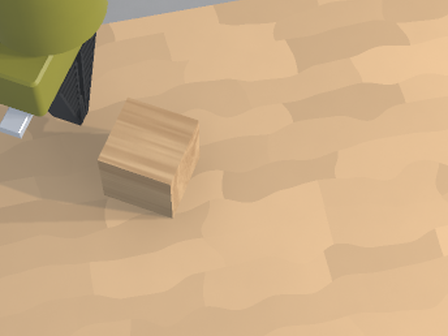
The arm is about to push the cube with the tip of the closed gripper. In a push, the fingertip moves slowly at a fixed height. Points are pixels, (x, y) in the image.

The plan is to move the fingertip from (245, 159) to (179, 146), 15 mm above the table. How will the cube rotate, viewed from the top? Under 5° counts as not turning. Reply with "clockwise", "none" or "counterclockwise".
counterclockwise

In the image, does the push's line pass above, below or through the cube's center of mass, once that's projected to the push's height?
Above it

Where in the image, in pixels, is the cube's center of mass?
(150, 158)

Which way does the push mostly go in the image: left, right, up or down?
left
